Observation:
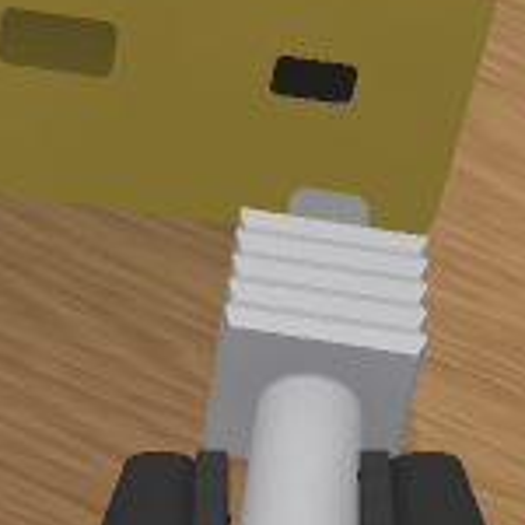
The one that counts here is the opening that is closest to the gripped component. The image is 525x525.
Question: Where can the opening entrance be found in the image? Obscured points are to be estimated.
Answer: (313, 80)

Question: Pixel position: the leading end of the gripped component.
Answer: (328, 203)

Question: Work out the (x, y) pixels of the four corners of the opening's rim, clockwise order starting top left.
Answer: (276, 54), (359, 66), (350, 105), (268, 93)

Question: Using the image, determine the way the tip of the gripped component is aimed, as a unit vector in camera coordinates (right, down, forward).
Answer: [0.08, -0.52, 0.85]

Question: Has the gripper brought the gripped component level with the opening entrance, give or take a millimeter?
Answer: no

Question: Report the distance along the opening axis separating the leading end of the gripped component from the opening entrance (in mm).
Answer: 18.0 mm

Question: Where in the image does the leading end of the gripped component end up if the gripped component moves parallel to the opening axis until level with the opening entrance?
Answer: (327, 85)

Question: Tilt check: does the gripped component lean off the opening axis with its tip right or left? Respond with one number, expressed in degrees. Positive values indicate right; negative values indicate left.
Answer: 3.6

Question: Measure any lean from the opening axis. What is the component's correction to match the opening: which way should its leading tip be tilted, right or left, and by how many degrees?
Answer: Left, 3.6 degrees

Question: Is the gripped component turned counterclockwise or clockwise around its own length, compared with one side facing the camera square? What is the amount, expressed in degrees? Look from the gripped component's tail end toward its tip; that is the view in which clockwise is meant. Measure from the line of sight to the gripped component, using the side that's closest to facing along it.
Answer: clockwise, 4.7°

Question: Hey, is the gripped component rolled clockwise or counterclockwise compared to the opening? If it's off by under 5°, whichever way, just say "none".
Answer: none

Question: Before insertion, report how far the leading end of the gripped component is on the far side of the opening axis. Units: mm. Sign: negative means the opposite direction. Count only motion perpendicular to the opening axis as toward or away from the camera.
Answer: 0.7

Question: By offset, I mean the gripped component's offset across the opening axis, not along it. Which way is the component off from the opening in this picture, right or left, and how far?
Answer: Right, 1.4 mm

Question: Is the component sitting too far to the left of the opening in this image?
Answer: No
